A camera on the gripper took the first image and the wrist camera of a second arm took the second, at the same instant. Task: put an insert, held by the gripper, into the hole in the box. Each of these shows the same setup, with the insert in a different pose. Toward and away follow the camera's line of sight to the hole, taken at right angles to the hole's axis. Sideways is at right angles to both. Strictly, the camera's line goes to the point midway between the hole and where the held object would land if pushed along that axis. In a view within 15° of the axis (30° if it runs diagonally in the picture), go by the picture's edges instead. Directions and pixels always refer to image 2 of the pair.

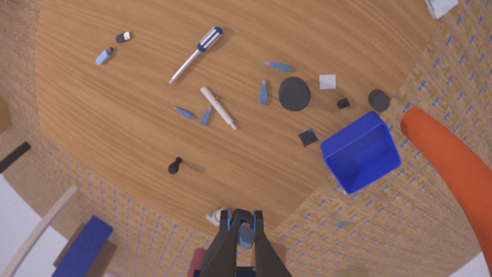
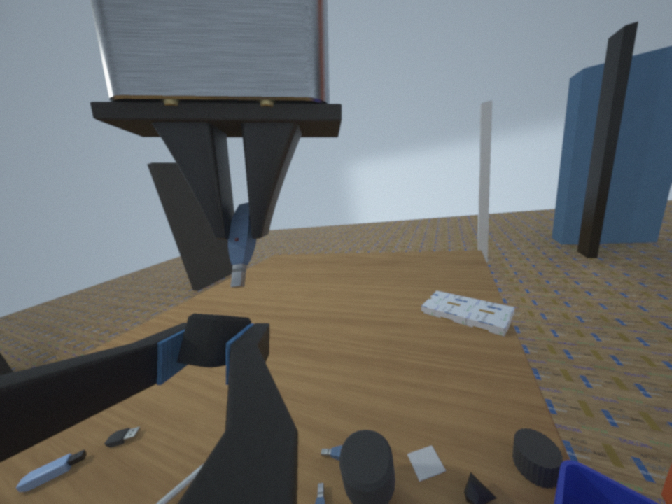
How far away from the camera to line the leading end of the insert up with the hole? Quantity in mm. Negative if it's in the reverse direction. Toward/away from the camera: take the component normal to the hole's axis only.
-1.6
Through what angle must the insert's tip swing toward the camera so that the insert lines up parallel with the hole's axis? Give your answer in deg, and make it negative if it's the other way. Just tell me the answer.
-7
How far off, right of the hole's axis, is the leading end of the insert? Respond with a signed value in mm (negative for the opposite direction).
1.2
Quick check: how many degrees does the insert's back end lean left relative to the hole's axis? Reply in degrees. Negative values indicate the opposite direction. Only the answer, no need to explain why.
5
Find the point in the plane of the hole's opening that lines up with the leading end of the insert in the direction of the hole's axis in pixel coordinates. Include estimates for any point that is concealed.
x=231, y=316

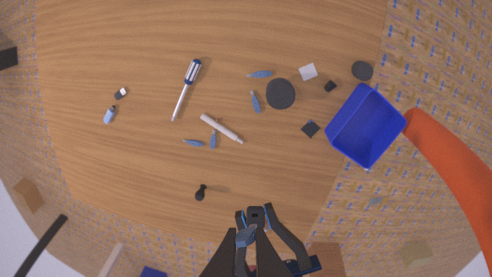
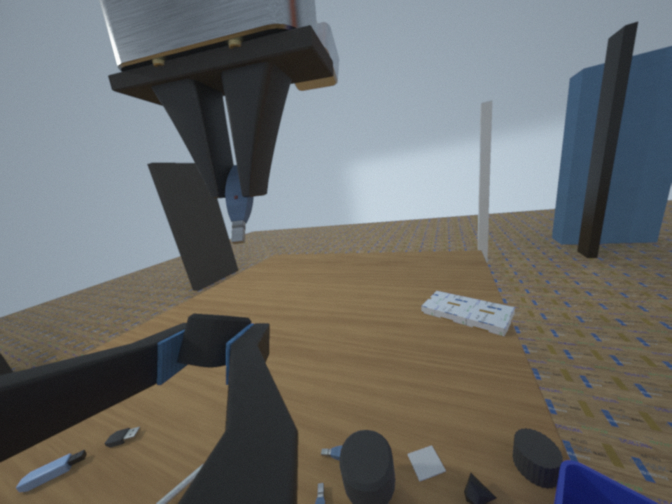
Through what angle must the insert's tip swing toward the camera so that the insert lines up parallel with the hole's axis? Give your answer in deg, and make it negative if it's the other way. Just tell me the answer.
-7
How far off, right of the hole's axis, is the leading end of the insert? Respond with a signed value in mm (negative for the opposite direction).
-2.1
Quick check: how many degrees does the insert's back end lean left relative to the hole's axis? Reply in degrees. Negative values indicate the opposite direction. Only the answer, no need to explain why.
9
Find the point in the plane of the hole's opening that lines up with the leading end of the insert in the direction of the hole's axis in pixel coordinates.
x=222, y=315

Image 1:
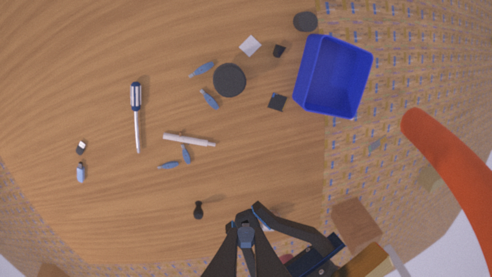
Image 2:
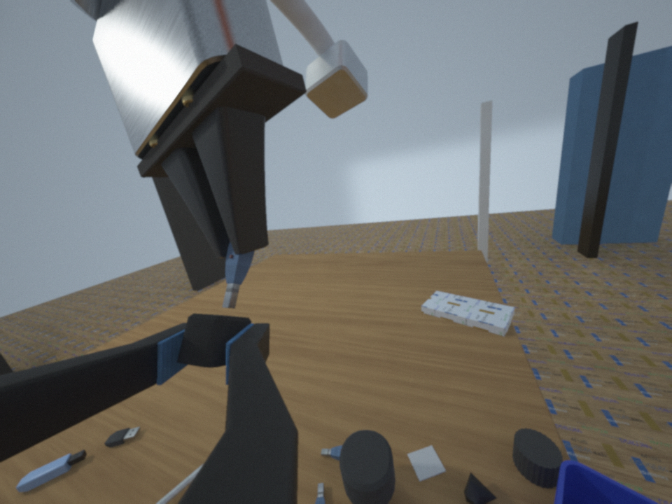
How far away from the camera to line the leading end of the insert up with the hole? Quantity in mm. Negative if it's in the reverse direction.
1.0
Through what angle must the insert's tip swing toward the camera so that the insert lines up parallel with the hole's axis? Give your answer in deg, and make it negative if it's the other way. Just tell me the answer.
0
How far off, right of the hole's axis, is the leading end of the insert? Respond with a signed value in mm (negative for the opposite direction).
-0.5
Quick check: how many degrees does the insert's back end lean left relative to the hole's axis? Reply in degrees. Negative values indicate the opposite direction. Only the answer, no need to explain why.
0
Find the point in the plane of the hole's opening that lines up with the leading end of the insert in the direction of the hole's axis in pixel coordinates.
x=226, y=315

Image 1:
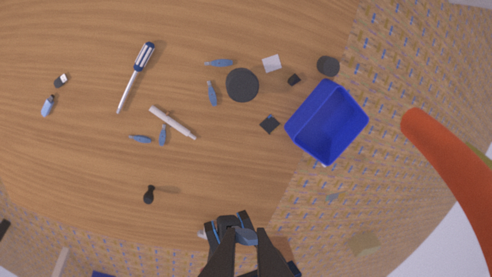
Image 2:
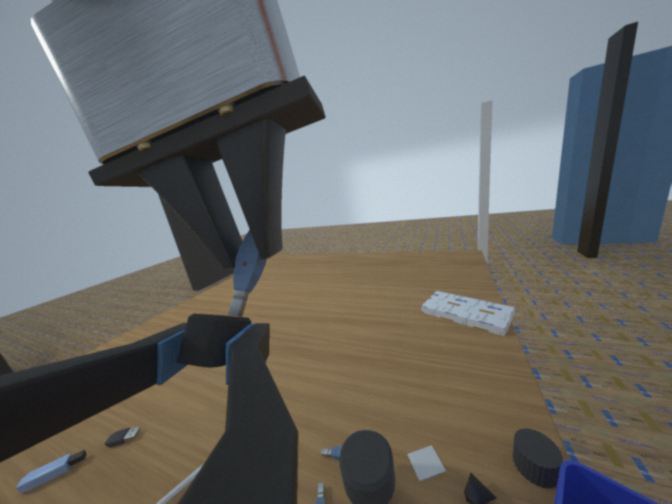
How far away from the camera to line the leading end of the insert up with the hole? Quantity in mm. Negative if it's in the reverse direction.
2.6
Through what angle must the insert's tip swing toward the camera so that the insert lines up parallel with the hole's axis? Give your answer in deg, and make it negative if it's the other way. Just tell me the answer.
-2
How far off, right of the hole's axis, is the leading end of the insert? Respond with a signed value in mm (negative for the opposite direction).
2.4
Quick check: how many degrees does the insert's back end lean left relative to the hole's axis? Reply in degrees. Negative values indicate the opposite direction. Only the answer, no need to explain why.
-5
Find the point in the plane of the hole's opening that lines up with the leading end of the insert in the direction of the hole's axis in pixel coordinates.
x=234, y=316

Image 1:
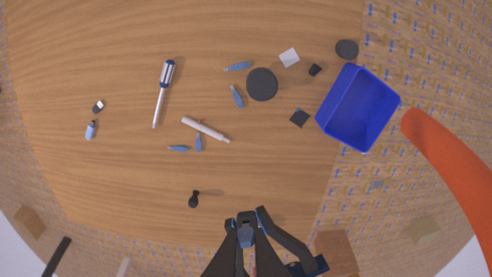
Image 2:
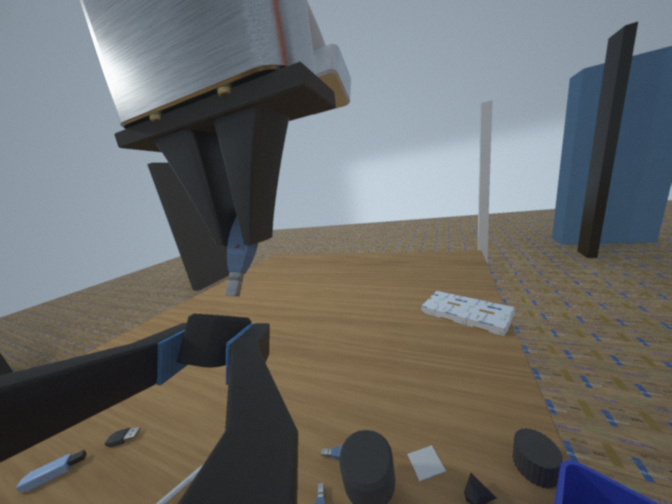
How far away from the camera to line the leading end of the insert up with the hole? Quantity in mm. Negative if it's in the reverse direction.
0.0
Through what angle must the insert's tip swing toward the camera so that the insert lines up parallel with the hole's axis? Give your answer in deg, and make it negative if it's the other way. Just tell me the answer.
0
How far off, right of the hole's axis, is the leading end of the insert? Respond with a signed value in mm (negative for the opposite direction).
0.0
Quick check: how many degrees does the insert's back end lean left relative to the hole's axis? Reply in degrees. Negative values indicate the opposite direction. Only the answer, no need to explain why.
0
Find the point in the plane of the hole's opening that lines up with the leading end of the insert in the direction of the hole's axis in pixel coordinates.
x=228, y=315
